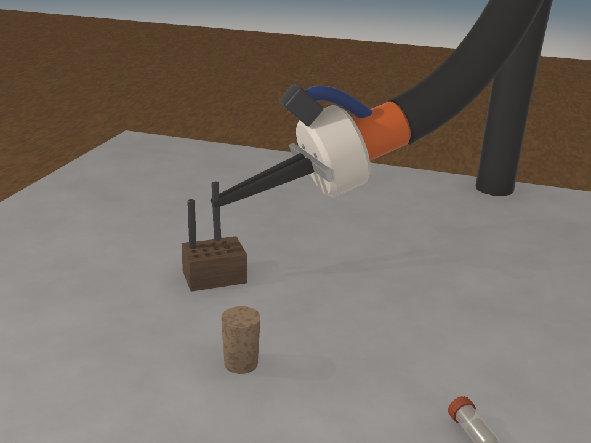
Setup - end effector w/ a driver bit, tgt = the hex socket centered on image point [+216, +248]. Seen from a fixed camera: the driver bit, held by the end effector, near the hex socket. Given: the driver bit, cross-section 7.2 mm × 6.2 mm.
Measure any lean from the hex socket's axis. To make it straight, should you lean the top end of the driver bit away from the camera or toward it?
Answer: toward

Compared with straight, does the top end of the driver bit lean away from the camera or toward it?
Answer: away

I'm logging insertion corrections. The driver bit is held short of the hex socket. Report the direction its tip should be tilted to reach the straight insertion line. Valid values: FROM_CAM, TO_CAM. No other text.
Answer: FROM_CAM

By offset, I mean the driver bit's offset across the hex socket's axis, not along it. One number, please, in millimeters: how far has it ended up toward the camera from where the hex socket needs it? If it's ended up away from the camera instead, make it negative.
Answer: +4.6 mm

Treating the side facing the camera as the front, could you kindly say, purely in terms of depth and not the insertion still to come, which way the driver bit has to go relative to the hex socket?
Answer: Toward the back
